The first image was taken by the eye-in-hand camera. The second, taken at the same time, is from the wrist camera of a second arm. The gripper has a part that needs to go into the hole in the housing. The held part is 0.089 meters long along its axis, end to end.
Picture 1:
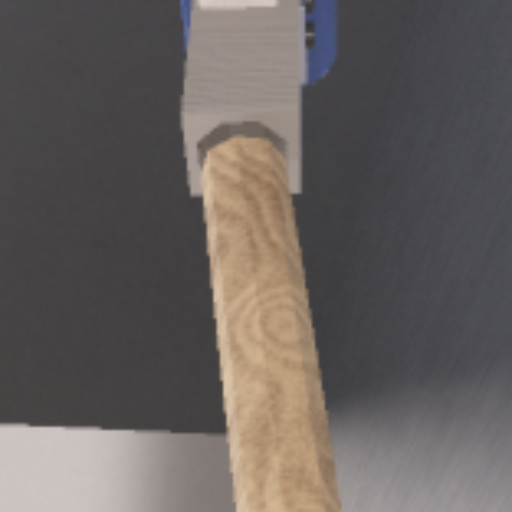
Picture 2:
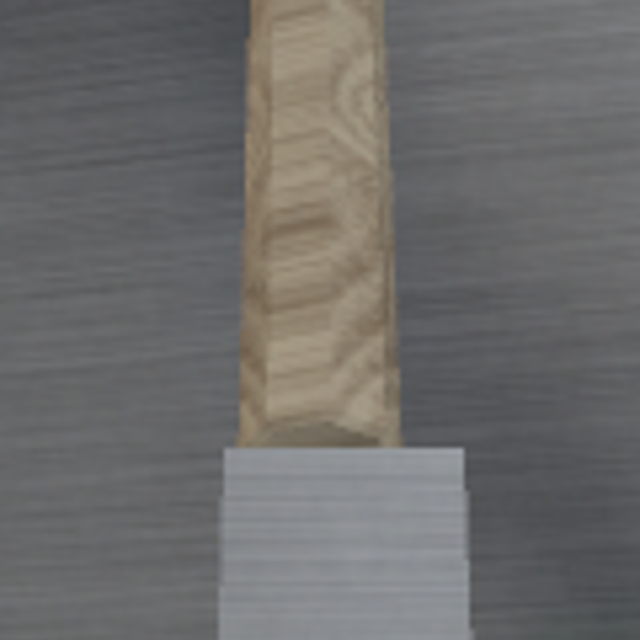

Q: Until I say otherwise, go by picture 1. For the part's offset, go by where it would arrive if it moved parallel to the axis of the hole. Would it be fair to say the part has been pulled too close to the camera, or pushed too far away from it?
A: pulled

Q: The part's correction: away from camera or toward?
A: Away from the camera.

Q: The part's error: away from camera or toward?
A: Toward the camera.

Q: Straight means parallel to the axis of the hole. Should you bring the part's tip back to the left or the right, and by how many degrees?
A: The right, 7°

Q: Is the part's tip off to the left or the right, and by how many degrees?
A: The left, 7°

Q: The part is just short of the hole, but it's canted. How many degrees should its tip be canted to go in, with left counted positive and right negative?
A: -7°
